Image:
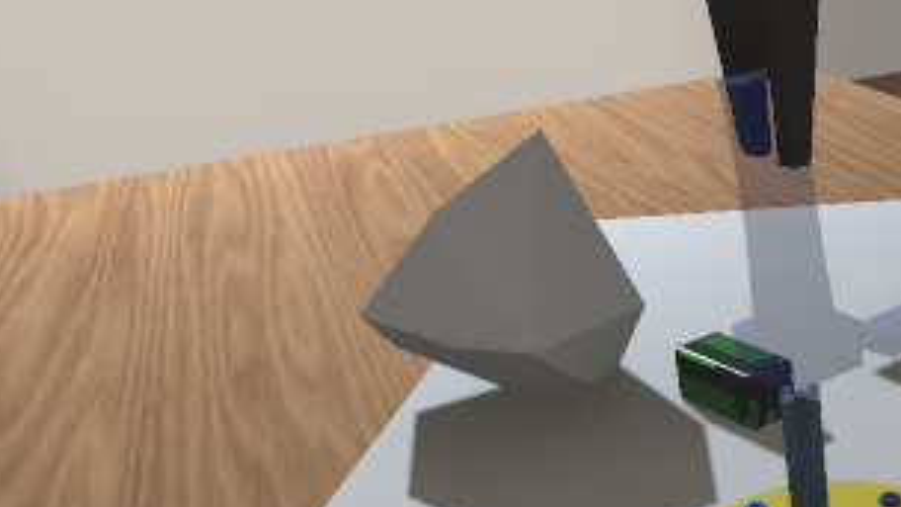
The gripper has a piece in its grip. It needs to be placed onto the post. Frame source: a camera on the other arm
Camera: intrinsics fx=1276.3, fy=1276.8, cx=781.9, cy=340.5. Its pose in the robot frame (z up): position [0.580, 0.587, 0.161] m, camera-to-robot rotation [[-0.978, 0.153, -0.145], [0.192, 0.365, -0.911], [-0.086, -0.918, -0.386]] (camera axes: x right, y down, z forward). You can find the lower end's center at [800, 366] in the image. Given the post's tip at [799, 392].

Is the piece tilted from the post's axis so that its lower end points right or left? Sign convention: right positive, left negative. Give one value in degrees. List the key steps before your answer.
Lower end at [800, 366]
50 mm back along its center line: [769, 131]
If it were straight, that would be at [779, 128]
The difference has a component of 9.7 px left
At about 5.22 px/mm, that's 9.7 / 5.22 = 1.9 mm
Its tail end leans asin(1.9 / 50) = 2° that way, so its lower end points right
Answer: +2
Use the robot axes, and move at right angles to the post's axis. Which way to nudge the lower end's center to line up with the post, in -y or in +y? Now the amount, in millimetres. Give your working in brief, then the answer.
Move right ≈ -0.6 mm, along [-0.99, 0.17, 0.00]
Move away from the camera ≈ 4.1 mm, along [-0.17, -0.99, 0.00]
y: -0.6 × 0.17 + 4.1 × -0.99 = -4.2 mm
Answer: -y, 4.2 mm
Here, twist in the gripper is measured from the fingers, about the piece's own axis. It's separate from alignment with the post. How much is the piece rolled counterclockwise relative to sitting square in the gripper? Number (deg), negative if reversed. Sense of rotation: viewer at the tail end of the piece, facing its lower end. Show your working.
Across its lower end, its midline runs from [761, 382] to [837, 350]
Square in the fingers, that would run from [761, 382] to [837, 350]
So it's rolled about 0°
Answer: 0
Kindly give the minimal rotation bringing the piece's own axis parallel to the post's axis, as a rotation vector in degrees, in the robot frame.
[1, -2, 0]
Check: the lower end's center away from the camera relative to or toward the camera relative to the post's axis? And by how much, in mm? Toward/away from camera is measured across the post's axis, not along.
toward, 4.1 mm
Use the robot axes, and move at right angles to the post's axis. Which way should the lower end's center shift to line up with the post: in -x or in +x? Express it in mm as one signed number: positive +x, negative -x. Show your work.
Move right ≈ -0.6 mm, along [-0.99, 0.17, 0.00]
Move away from the camera ≈ 4.1 mm, along [-0.17, -0.99, 0.00]
x: -0.6 × -0.99 + 4.1 × -0.17 = -0.1 mm
Answer: -0.1
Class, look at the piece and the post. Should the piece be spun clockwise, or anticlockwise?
clockwise
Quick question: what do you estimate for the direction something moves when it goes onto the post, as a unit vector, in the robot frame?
[0.00, 0.00, -1.00]
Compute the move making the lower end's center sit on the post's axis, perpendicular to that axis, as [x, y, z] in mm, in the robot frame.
[-0.1, -4.1, 0.0]
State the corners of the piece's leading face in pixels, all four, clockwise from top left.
[735, 368], [811, 338], [866, 364], [788, 396]
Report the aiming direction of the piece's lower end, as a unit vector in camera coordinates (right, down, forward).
[0.12, 0.91, 0.41]
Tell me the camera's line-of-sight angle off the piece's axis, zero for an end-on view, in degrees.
65°
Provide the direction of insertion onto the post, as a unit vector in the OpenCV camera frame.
[0.09, 0.92, 0.39]
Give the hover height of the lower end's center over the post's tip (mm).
8.0 mm
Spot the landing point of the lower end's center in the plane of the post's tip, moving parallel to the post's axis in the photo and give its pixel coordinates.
[803, 400]
